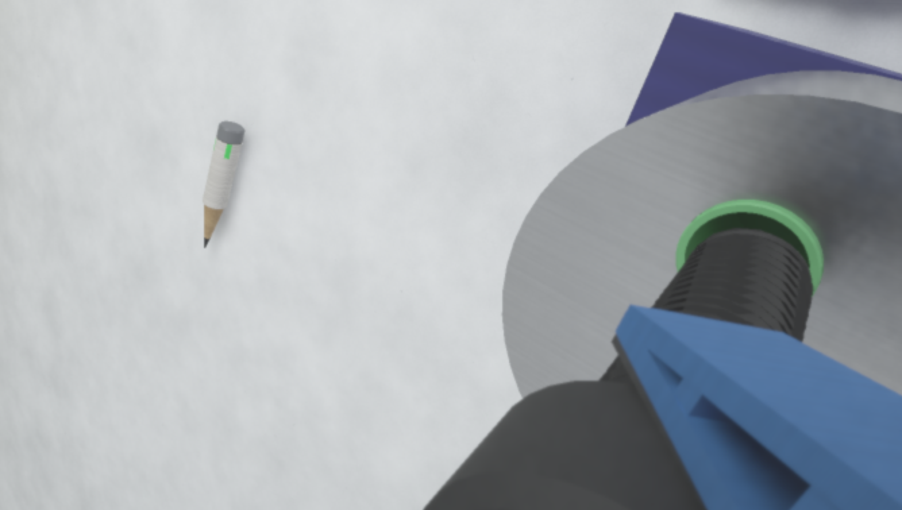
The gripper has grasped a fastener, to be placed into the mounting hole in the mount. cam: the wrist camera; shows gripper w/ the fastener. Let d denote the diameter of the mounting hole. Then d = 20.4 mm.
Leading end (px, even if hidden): [745, 280]
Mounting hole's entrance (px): [743, 264]
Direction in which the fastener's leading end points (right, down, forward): [0.61, -0.30, 0.73]
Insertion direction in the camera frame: [0.64, -0.26, 0.72]
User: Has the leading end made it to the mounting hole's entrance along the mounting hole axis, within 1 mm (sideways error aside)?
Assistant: No
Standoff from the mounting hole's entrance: 8.6 mm
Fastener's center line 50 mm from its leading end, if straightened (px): [662, 408]
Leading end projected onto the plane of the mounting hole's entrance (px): [755, 266]
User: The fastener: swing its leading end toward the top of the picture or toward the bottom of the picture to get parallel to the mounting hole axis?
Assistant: Down
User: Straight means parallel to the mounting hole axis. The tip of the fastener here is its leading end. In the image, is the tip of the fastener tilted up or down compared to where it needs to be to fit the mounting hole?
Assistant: up
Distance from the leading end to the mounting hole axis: 1.9 mm
